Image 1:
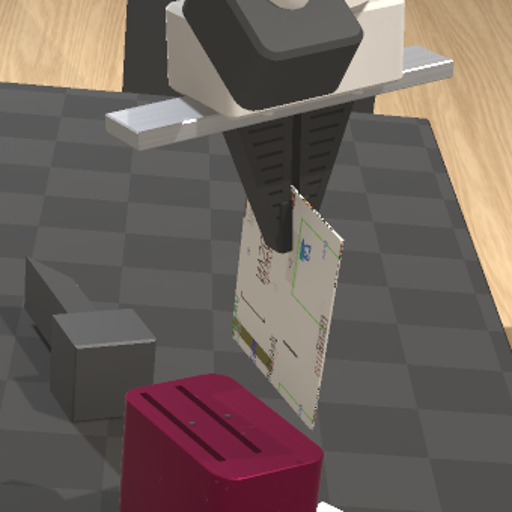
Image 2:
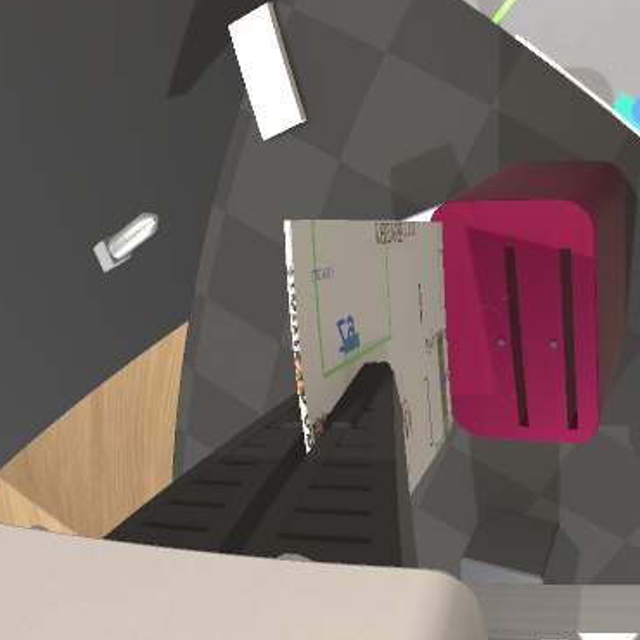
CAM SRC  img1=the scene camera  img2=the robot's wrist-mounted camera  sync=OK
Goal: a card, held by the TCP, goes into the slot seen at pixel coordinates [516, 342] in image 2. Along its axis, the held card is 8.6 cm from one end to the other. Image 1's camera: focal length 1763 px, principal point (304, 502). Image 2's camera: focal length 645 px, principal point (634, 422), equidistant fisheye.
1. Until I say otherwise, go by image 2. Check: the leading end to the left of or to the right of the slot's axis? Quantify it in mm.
Left, 13.4 mm

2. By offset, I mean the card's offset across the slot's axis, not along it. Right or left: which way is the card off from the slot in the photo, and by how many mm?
Left, 13.4 mm

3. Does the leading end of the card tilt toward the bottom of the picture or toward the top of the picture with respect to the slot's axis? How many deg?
Down, 15°

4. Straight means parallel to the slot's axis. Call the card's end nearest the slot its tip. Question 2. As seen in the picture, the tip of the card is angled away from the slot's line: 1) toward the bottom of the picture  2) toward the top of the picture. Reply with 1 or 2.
1

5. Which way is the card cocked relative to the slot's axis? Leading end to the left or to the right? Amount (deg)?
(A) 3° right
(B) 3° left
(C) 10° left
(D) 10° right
C

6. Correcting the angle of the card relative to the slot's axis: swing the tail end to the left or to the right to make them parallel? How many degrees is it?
Left, 10°

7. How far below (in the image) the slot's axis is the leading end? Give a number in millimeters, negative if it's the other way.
-12.2

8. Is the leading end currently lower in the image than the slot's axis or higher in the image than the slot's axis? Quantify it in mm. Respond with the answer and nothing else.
Higher, 12.2 mm

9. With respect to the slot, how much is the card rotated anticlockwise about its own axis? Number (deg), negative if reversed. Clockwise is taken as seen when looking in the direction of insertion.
1
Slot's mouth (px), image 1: (217, 418)
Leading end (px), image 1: (271, 381)
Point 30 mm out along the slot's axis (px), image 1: (224, 343)
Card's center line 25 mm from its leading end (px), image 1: (278, 330)
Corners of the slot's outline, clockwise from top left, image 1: (174, 386), (181, 385), (263, 451), (255, 453)
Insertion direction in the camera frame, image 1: [-0.11, 0.86, 0.50]
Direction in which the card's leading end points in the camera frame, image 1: [-0.11, 0.66, 0.74]
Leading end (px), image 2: (444, 327)
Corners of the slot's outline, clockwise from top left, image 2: (503, 247), (514, 247), (529, 427), (519, 426)
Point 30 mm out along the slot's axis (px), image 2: (484, 395)
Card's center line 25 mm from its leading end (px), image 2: (419, 345)
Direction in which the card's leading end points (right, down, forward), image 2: [-0.07, -0.29, 0.95]
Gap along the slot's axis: 17.9 mm
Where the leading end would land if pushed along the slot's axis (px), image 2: (467, 302)
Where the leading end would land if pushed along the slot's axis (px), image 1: (266, 426)
